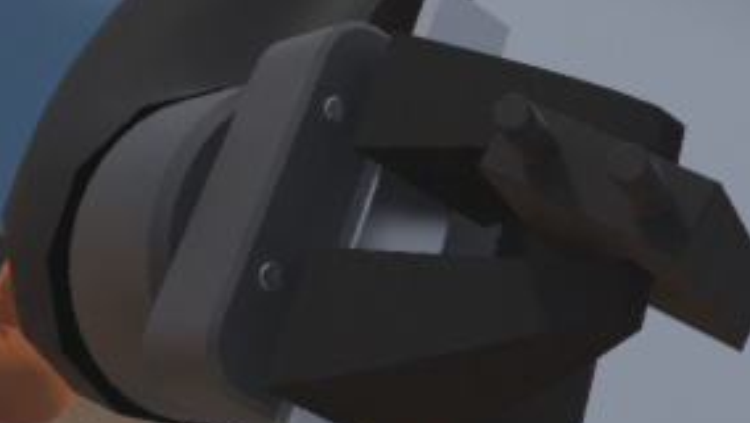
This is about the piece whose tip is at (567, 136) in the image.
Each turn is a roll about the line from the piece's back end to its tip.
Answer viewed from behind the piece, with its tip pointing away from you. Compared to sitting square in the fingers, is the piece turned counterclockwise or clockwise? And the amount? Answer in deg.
15.9° counterclockwise
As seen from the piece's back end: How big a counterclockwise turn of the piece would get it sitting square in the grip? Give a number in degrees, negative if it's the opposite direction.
-15.9
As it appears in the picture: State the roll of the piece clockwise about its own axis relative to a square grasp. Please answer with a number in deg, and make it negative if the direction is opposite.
15.9
